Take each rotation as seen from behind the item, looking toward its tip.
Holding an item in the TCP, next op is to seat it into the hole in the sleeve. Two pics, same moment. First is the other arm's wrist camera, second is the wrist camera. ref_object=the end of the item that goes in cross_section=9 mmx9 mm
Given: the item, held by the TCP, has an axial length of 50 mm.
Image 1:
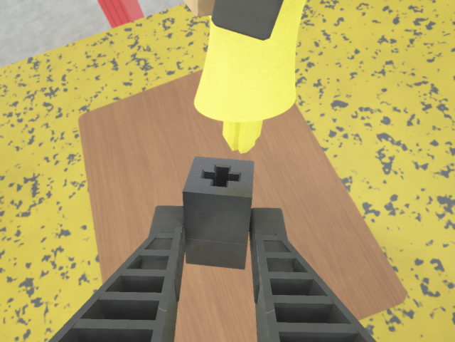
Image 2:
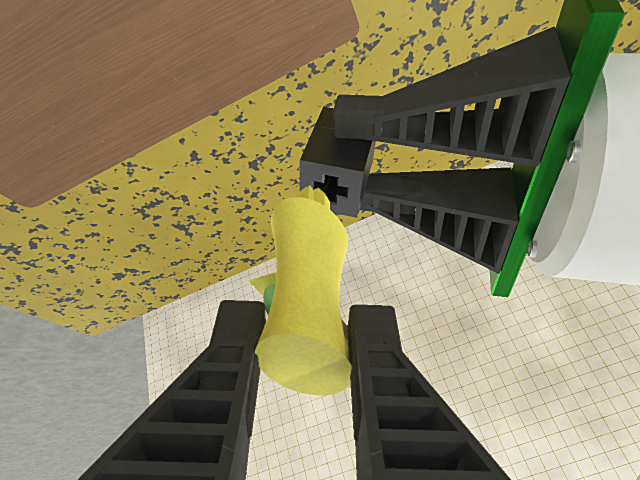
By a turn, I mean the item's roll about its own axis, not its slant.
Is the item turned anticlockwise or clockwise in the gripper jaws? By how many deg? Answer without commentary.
anticlockwise, 28.2 degrees
